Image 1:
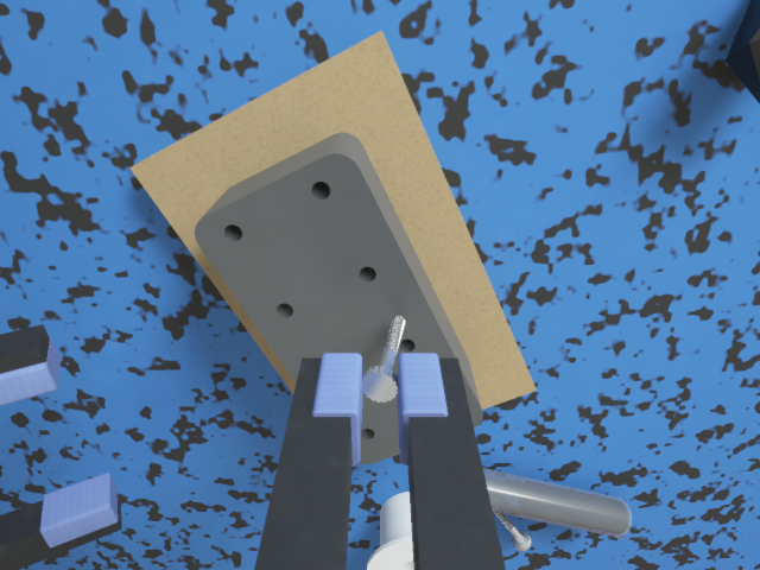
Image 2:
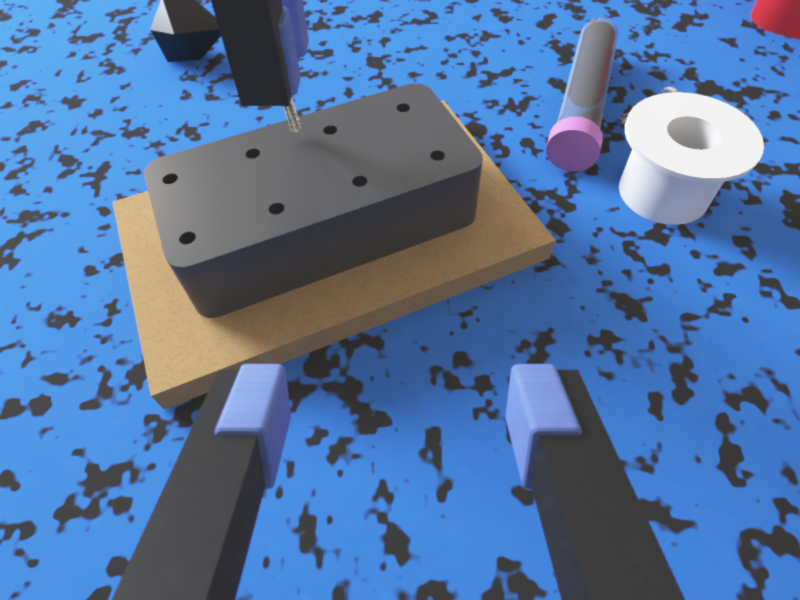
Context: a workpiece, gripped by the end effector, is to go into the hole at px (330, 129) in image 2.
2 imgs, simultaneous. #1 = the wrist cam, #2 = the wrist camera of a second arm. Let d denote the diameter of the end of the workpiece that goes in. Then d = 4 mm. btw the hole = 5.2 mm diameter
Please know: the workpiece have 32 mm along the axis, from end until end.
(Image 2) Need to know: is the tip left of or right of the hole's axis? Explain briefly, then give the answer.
Tip at (295, 127), hole at (330, 129)
Gap along the axis ≈ 3.2 mm
Pushed straight in, it lands at (297, 135)
Its miss has a component of 33.1 px left
Scale that way ≈ 2.81 px/mm
Offset = 33.1 / 2.81 = 11.8 mm
=> Left

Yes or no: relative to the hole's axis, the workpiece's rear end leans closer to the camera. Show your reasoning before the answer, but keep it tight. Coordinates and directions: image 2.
Tip at (295, 127)
10 mm back along its center line: (289, 107)
If it were straight, that would be at (290, 104)
The difference has a component of 3.3 px closer to the camera
At about 1.84 px/mm, that's 3.3 / 1.84 = 1.8 mm
Its rear end leans asin(1.8 / 10) = 10° that way, so its tip points farther from the camera
=> Yes

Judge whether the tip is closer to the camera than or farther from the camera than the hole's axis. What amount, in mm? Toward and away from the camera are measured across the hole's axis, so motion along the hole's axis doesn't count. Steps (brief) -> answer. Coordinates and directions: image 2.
Image 2: tip at (295, 127), hole at (330, 129)
Image 1: tip at (399, 321), hole at (407, 345)
Let g be the gap along the axis, d the offset away from image 2's camera, and s the offset to the right in image 2
s ≈ -11.8 mm
In image 2 it looks 2.2 mm out along the axis: 0.78 g + 0.62 d + 0.02 s = 2.2
In image 1 it looks -1.8 mm across the axis (right is positive): 0.99 d + 0.15 s = -1.8
Solving: g = 3.1 mm, d = 0.0 mm
=> 0.0 mm

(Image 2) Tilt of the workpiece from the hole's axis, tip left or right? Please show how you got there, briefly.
Tip at (295, 127)
10 mm back along its center line: (289, 107)
If it were straight, that would be at (290, 104)
The difference has a component of 1.7 px left
At about 2.99 px/mm, that's 1.7 / 2.99 = 0.6 mm
Its rear end leans asin(0.6 / 10) = 3° that way, so its tip points right
=> Right
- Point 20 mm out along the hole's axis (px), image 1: (410, 385)
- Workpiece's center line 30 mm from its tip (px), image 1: (381, 381)
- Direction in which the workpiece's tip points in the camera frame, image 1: [0.19, -0.45, 0.87]
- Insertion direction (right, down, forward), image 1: [0.00, -0.47, 0.88]
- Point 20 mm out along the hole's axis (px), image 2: (322, 81)
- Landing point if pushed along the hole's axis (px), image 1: (398, 315)

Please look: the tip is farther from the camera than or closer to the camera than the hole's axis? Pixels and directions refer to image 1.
Closer

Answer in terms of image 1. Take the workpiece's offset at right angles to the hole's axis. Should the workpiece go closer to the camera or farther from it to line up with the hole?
Farther

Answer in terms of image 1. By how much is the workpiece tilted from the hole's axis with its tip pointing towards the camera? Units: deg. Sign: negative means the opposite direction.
-2

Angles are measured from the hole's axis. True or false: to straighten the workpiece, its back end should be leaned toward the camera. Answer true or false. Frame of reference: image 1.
false
